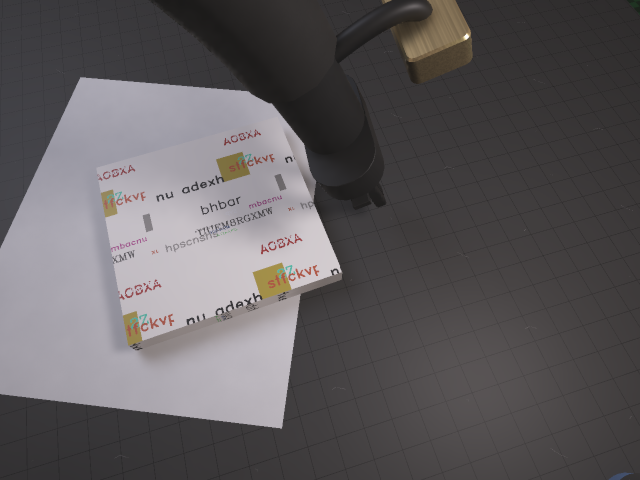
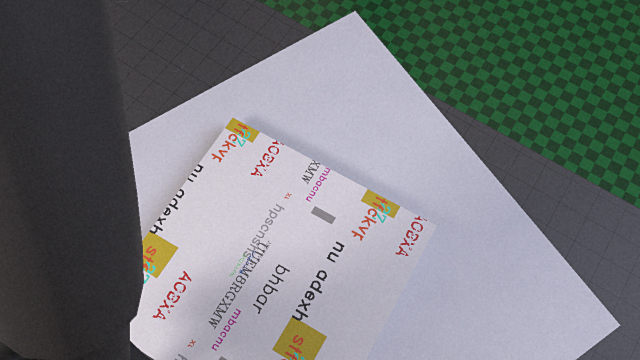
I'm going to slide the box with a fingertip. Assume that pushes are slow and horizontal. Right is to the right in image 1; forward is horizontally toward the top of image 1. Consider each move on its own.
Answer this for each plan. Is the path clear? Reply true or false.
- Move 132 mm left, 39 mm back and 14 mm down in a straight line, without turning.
false
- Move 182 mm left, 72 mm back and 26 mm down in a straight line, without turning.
false
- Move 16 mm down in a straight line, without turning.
true
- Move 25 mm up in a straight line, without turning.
true
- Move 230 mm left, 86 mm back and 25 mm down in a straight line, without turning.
false
